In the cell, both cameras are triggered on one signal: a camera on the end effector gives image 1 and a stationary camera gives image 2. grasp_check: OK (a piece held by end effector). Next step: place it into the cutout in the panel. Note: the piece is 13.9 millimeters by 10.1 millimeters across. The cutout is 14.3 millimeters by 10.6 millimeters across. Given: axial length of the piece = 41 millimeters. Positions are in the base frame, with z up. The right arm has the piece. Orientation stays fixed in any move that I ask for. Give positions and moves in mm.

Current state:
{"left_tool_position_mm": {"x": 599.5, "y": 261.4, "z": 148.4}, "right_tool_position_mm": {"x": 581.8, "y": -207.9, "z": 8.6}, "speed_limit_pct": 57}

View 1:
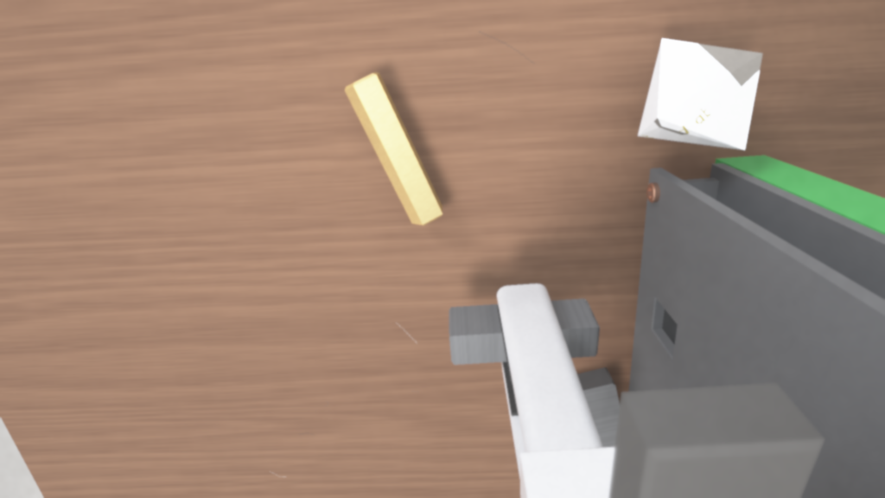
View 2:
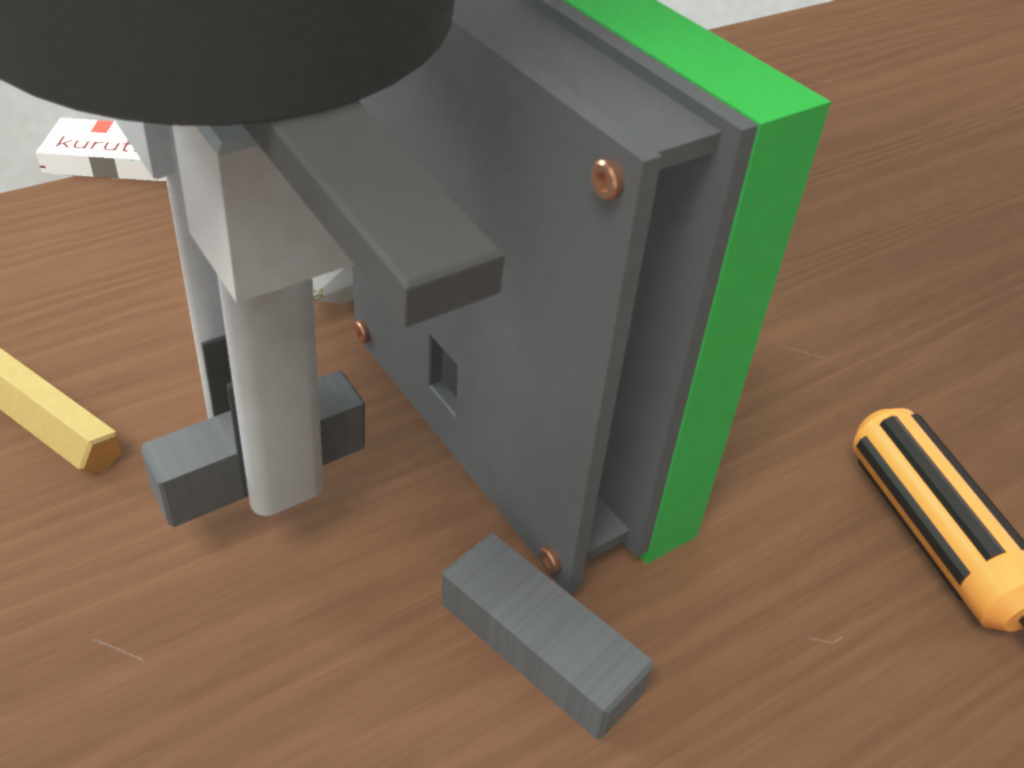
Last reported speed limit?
57%

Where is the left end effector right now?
{"x": 599.5, "y": 261.4, "z": 148.4}

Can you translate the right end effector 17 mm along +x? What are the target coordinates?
{"x": 598.8, "y": -207.9, "z": 8.6}
